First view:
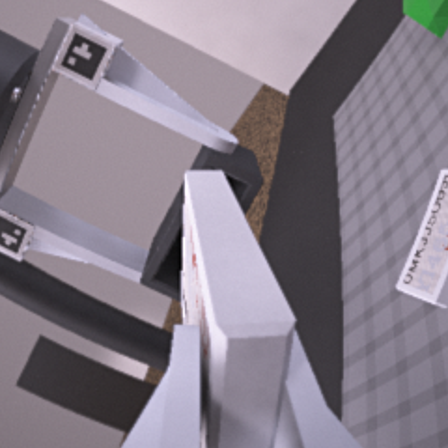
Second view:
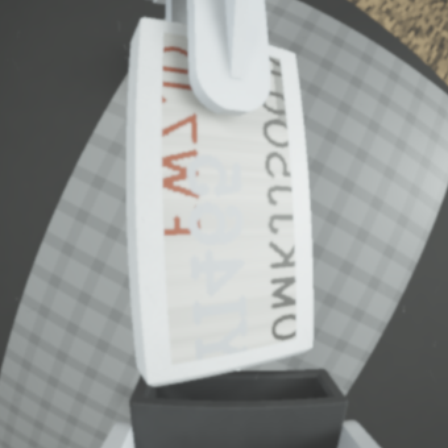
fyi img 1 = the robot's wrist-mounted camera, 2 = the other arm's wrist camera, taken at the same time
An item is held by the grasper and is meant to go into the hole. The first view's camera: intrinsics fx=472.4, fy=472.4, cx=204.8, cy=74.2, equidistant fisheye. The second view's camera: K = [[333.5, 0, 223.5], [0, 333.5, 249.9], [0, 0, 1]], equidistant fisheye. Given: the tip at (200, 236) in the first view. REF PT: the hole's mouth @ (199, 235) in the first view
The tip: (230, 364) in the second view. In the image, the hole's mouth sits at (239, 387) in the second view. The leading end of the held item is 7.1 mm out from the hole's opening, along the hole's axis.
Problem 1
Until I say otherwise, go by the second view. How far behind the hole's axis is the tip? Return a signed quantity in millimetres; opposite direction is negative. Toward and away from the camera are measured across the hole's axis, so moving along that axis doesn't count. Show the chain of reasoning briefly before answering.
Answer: The second view: tip at (230, 364), hole at (239, 387)
The first view: tip at (200, 236), hole at (199, 235)
Let g be the gap along the axis, d the offset away from the second view's camera, and s the offset to the right in the second view
s ≈ -2.7 mm
In the second view it looks 5.8 mm out along the axis: 0.87 g + 0.49 d + 0.01 s = 5.8
In the first view it looks 0.5 mm across the axis (right is positive): 0.89 d - 0.46 s = 0.5
Solving: g = 7.2 mm, d = -0.8 mm
Answer: -0.8

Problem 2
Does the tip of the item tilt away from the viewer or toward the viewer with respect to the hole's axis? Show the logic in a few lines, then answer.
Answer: If it were straight, the item would be seen about 64° from end-on
It's seen about 69° from end-on
Its rear end leans 69 - 64 = 5° away from the viewer, so its tip points toward the viewer
Answer: toward

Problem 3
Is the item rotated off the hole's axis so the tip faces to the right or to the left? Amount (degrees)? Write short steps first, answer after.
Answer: Tip at (230, 364)
50 mm back along its center line: (222, 167)
If it were straight, that would be at (237, 164)
The difference has a component of 16.2 px to the left
At about 4.12 px/mm, that's 16.2 / 4.12 = 3.9 mm
Its rear end leans asin(3.9 / 50) = 4° that way, so its tip points to the right
Answer: 4° right

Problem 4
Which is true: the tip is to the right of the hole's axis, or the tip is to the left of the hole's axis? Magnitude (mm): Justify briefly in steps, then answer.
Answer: Tip at (230, 364), hole at (239, 387)
Gap along the axis ≈ 7.1 mm
Pushed straight in, it lands at (228, 388)
Its miss has a component of 10.2 px to the left
Scale that way ≈ 3.76 px/mm
Offset = 10.2 / 3.76 = 2.7 mm
Answer: 2.7 mm left

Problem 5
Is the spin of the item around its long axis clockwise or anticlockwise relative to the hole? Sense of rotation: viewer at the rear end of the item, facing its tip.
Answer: anticlockwise

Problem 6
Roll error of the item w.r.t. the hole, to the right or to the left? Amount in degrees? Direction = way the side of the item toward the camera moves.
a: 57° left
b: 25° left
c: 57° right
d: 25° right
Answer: d
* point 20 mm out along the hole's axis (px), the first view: (196, 262)
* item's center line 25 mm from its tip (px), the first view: (208, 271)
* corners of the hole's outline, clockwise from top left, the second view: (155, 373), (316, 374), (330, 395), (147, 395)
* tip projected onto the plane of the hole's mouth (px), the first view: (201, 228)
